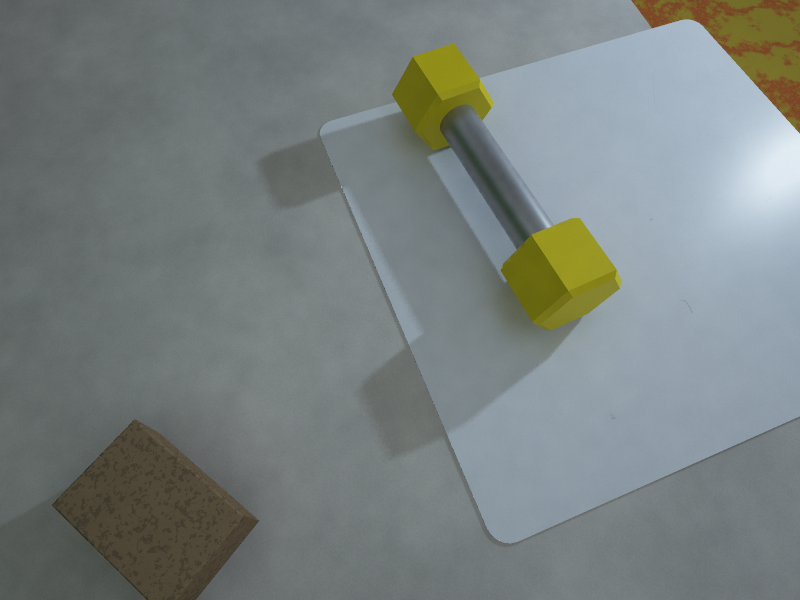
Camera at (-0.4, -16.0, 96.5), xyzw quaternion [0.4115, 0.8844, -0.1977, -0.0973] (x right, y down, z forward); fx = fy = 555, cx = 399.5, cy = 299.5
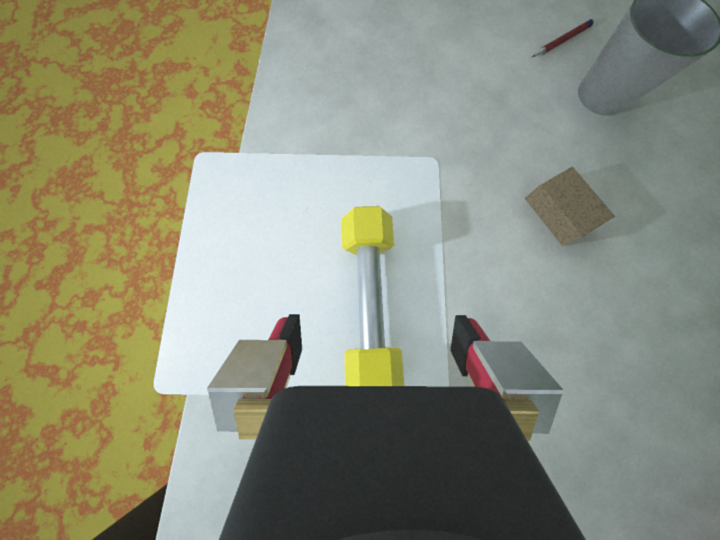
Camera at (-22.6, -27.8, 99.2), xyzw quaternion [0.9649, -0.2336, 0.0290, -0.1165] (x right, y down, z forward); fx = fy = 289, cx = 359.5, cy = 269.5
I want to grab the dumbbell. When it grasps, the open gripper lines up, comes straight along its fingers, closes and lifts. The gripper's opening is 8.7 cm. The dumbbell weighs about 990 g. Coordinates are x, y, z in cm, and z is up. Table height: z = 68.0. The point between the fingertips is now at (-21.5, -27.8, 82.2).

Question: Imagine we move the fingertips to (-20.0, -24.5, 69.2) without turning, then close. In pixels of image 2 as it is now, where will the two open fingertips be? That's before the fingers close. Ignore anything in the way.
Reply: (325, 299) and (408, 300)

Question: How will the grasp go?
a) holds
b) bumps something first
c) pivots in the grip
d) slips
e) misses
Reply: a
